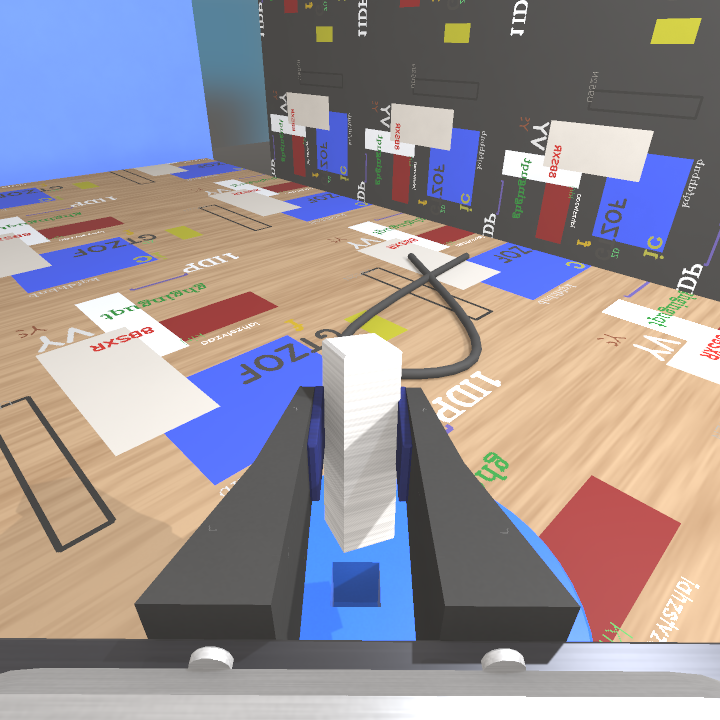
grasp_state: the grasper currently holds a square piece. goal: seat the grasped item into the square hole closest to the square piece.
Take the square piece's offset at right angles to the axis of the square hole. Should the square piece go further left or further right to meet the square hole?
left
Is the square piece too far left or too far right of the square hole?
right
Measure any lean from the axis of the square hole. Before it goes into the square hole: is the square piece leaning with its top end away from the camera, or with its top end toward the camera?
away
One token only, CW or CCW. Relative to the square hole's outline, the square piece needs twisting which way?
CW
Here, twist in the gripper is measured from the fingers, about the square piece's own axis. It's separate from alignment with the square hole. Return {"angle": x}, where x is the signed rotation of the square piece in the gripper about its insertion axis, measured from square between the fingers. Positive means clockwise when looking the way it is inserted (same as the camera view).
{"angle": -24}
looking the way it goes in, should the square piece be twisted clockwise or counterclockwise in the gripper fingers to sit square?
clockwise
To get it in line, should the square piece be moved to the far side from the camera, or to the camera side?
To the far side from the camera, 2 mm.
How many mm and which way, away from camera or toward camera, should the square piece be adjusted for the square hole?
2 mm away from the camera.
